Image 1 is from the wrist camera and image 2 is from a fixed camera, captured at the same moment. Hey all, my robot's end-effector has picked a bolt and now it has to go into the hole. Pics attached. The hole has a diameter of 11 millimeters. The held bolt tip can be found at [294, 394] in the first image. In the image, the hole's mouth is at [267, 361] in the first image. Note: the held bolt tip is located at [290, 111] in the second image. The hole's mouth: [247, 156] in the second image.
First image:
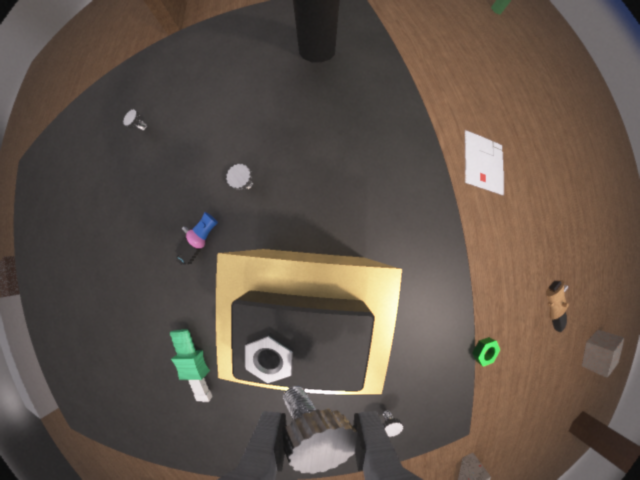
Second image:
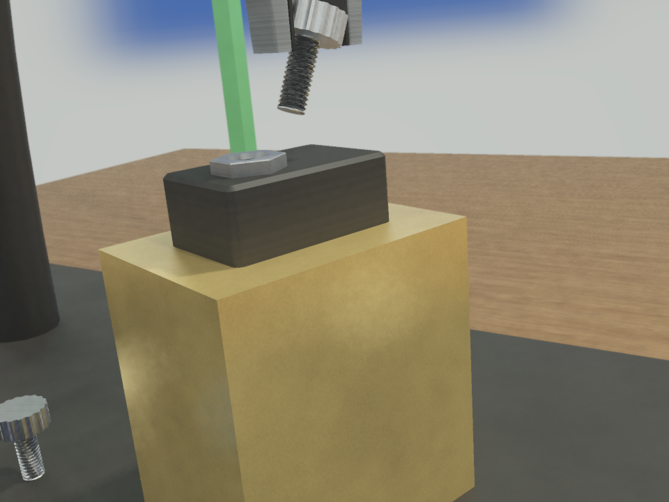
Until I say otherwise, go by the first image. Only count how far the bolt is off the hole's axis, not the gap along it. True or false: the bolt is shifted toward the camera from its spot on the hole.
False
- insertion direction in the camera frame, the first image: [0.00, 0.02, 1.00]
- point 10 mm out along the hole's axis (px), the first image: [263, 371]
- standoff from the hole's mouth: 1.32 cm
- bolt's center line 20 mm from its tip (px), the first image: [310, 425]
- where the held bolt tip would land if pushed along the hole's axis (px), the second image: [294, 151]
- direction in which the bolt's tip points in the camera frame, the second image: [-0.21, 0.97, 0.06]
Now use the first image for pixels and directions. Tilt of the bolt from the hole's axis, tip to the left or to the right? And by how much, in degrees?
left, 21°
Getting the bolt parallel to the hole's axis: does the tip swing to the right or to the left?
right
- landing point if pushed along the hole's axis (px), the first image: [296, 378]
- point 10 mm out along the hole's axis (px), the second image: [244, 126]
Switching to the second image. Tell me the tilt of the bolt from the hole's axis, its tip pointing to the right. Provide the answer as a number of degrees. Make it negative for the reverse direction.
-18
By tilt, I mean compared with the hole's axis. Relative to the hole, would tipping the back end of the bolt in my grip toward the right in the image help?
No
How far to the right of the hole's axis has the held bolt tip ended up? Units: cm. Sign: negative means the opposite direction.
+1.58
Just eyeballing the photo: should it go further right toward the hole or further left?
It should go further left.
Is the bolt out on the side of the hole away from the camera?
Yes
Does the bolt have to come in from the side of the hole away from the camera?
Yes
